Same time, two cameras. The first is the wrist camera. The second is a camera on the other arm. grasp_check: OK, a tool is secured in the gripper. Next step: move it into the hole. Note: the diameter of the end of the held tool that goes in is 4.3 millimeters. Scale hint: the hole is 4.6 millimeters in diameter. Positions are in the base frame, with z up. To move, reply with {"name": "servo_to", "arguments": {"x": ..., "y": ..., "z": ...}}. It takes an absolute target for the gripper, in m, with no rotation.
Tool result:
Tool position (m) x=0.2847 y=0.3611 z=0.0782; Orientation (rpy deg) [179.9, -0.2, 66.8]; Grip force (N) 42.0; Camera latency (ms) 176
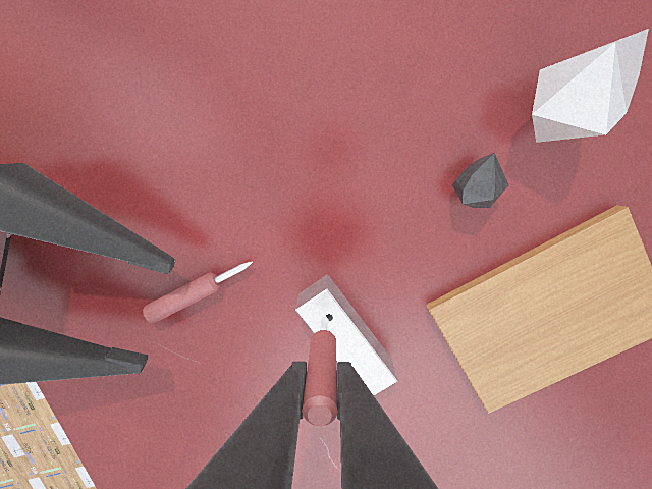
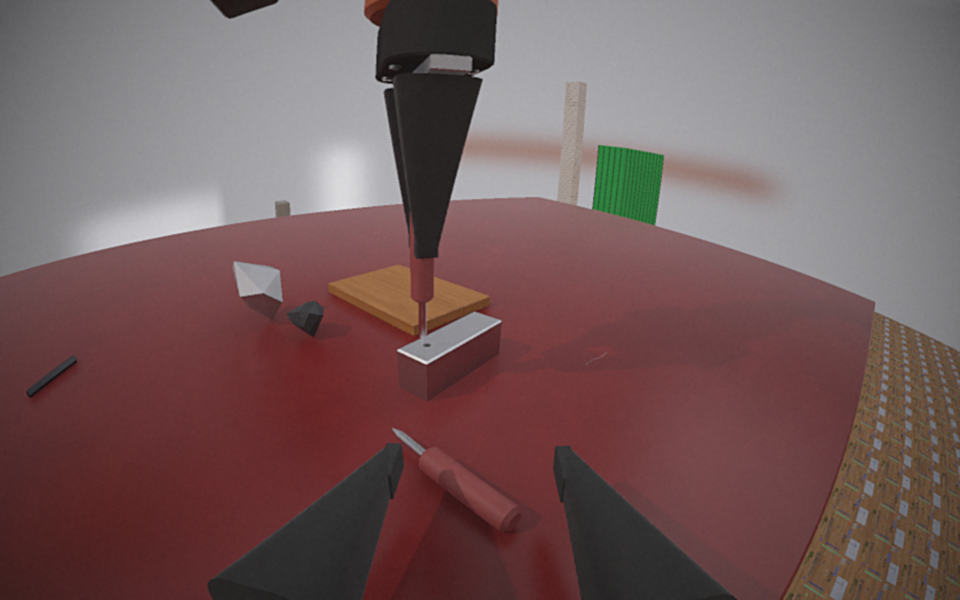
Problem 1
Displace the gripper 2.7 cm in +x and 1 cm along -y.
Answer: {"name": "servo_to", "arguments": {"x": 0.3117, "y": 0.3511, "z": 0.0782}}
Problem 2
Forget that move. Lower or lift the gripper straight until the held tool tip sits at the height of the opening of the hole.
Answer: {"name": "servo_to", "arguments": {"x": 0.2847, "y": 0.3611, "z": 0.0753}}
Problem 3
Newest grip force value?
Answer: 42.0 N
